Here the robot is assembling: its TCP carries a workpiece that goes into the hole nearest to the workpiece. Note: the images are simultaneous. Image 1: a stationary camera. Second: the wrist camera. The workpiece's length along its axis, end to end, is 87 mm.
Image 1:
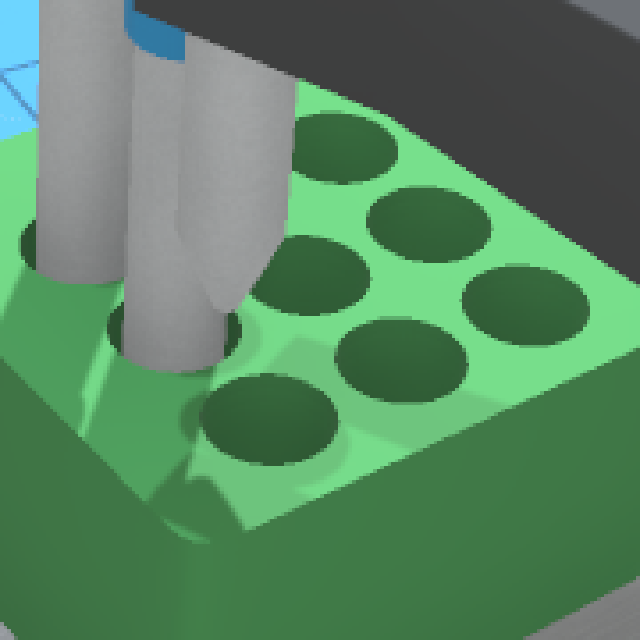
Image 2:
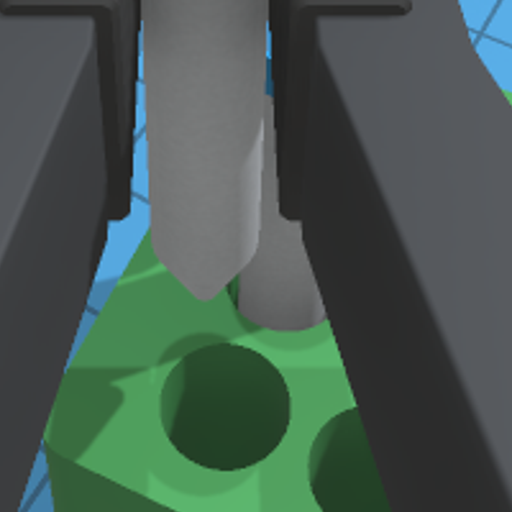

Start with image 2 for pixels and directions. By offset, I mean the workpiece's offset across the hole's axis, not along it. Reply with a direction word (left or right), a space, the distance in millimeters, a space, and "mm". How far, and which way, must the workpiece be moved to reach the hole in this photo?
right 2.5 mm
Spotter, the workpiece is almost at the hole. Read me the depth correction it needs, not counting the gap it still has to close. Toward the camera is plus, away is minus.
+5.1 mm
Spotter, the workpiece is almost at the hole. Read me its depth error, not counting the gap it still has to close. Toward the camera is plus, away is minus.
-5.1 mm
